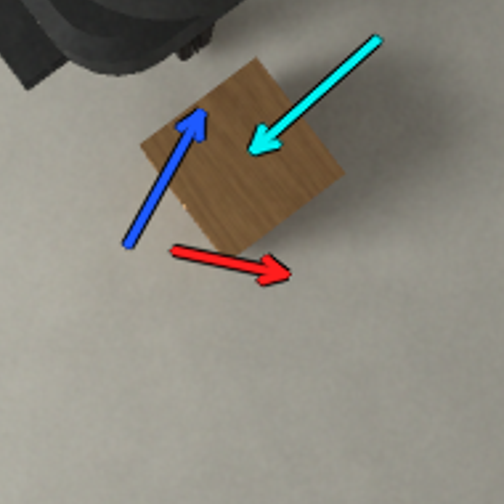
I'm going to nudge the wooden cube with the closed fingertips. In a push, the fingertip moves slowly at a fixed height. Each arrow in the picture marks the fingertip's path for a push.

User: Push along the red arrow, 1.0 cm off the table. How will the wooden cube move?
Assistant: It slides, and turns counterclockwise by about 30° (seen from above).
